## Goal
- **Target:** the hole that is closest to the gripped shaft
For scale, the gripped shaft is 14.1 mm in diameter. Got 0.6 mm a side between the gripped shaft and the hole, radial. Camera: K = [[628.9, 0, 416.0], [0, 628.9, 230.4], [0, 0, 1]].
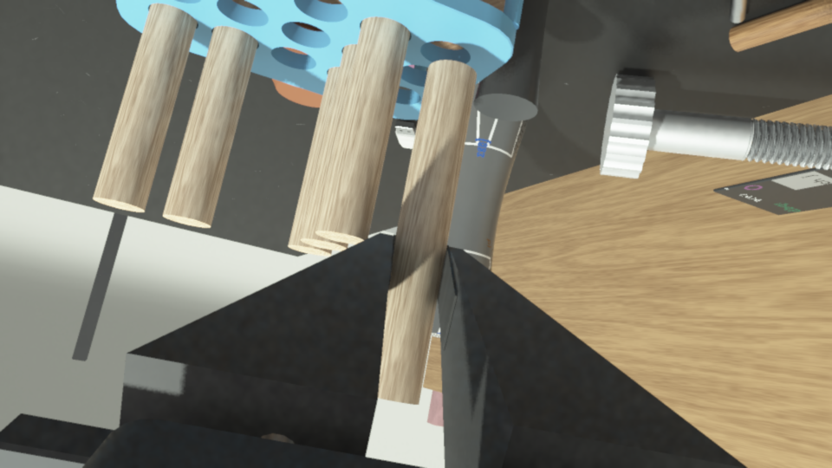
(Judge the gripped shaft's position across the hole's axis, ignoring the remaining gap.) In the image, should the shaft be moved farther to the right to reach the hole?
No
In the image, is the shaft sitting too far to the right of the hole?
Yes
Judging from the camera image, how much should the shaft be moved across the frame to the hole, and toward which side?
3.1 mm toward the left
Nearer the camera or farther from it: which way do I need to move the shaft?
Farther from it.
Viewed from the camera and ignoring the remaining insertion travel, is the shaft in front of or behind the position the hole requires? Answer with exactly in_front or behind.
in_front
